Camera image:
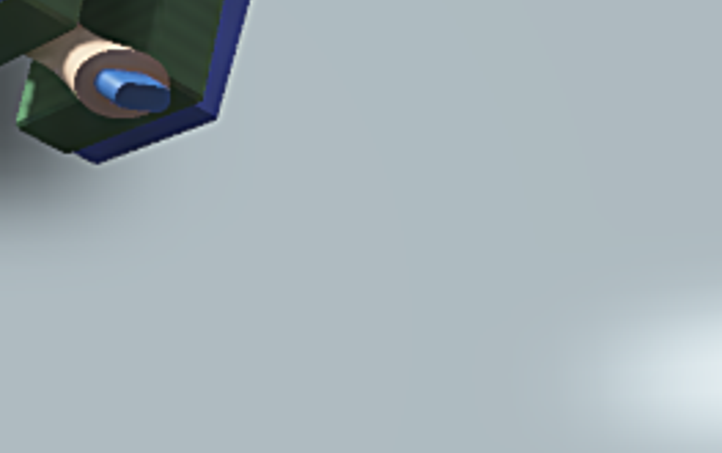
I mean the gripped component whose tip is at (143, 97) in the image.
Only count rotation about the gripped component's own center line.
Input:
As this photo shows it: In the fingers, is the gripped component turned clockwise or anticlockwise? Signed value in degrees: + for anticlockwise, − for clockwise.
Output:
20
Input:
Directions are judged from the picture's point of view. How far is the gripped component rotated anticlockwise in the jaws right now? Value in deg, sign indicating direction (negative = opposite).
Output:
20
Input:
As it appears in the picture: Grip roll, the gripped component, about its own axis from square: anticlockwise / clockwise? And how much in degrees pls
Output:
20° anticlockwise
